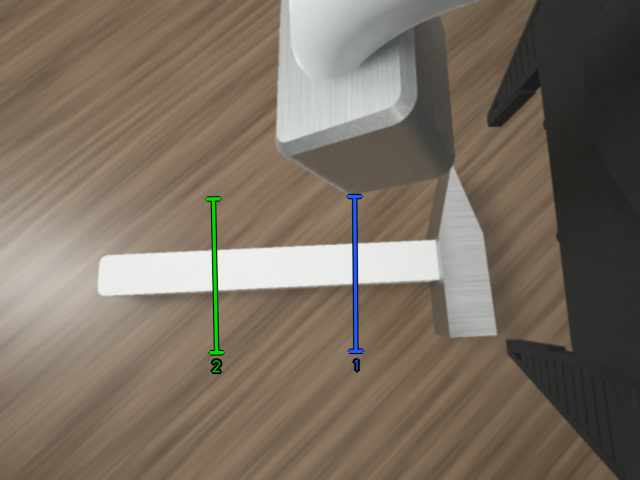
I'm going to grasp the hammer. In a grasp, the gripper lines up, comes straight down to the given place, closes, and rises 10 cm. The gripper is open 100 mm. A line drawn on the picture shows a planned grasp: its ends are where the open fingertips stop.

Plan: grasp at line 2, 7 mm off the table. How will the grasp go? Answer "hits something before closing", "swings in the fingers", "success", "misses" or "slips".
swings in the fingers
